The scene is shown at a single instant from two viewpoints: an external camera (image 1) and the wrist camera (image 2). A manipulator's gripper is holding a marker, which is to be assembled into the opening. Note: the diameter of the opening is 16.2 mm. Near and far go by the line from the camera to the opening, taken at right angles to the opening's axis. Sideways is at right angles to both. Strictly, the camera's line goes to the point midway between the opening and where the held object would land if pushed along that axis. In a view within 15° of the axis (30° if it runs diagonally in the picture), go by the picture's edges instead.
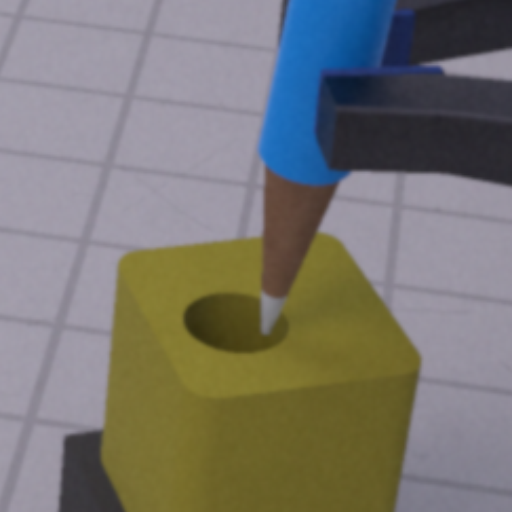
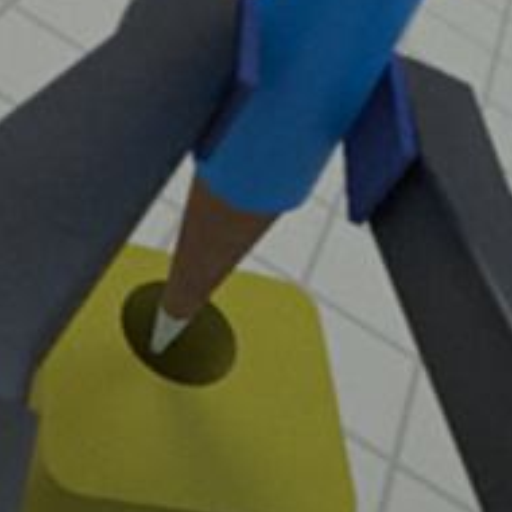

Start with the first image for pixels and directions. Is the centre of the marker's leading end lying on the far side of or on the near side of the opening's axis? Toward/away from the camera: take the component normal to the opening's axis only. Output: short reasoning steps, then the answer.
The first image: leading end at (265, 331), opening at (235, 322)
The second image: leading end at (156, 347), opening at (179, 331)
Let g be the gap along the axis, d the offset away from the first image's camera, and s the offset to the right in the first image
s ≈ 4.6 mm
In the first image it looks -0.8 mm out along the axis: 0.83 g + 0.56 d = -0.8
In the second image it looks -1.1 mm across the axis (right is positive): 0.99 d + 0.13 s = -1.1
Solving: g = 0.2 mm, d = -1.7 mm
Answer: Near side
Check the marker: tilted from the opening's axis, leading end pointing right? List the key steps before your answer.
Leading end at (265, 331)
50 mm back along its center line: (329, 57)
If it were straight, that would be at (304, 35)
The difference has a component of 26.7 px right
At about 7.28 px/mm, that's 26.7 / 7.28 = 3.7 mm
Its upper end leans asin(3.7 / 50) = 4° that way, so its leading end points left
Answer: No
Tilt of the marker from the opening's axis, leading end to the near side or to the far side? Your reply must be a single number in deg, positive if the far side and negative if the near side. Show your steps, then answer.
Leading end at (265, 331)
50 mm back along its center line: (329, 57)
If it were straight, that would be at (304, 35)
The difference has a component of 16.7 px to the near side
At about 3.37 px/mm, that's 16.7 / 3.37 = 5.0 mm
Its upper end leans asin(5.0 / 50) = 6° that way, so its leading end points to the far side
Answer: 6
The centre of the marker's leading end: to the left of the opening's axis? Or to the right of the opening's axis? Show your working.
Leading end at (265, 331), opening at (235, 322)
Gap along the axis ≈ 0.2 mm
Pushed straight in, it lands at (265, 332)
Its miss has a component of 30.6 px right
Scale that way ≈ 6.63 px/mm
Offset = 30.6 / 6.63 = 4.6 mm
Answer: Right
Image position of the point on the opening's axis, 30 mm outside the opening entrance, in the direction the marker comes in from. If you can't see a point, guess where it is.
(257, 151)
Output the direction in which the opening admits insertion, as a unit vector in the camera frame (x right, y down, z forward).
[-0.05, 0.82, 0.58]
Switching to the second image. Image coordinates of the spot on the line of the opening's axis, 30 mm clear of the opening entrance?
(293, 173)
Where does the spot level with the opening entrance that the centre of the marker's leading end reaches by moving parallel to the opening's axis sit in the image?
(155, 349)
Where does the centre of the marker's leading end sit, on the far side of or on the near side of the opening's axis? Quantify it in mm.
Near side, 4.8 mm
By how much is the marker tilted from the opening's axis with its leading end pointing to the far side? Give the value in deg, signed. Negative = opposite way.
5
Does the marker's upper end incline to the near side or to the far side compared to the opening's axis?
Near side
